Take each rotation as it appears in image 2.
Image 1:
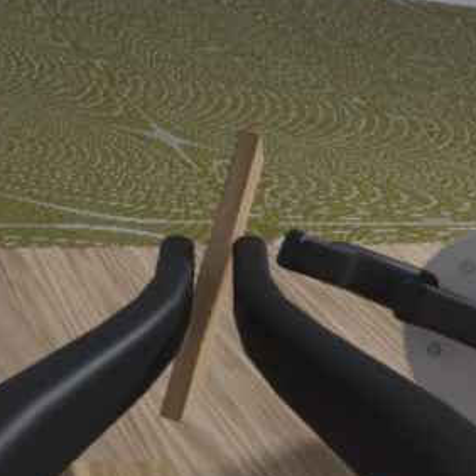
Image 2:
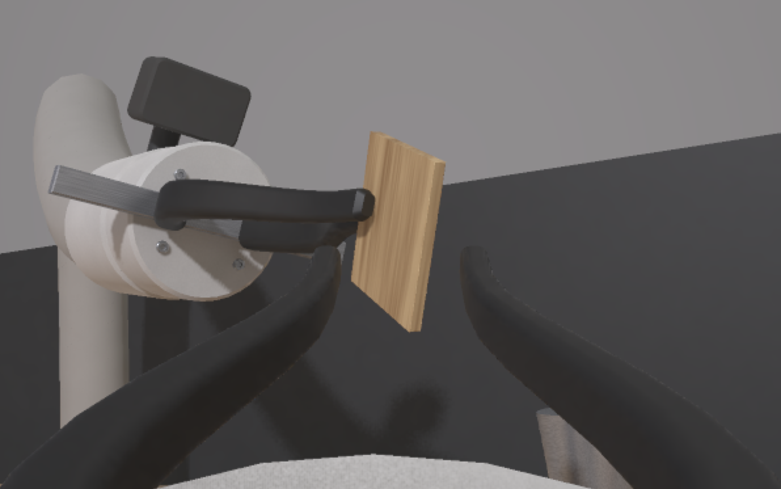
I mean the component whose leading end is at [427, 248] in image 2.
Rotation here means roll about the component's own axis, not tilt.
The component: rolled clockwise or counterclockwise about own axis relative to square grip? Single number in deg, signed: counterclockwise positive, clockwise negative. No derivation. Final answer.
16

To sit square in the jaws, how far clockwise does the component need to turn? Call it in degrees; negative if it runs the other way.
16
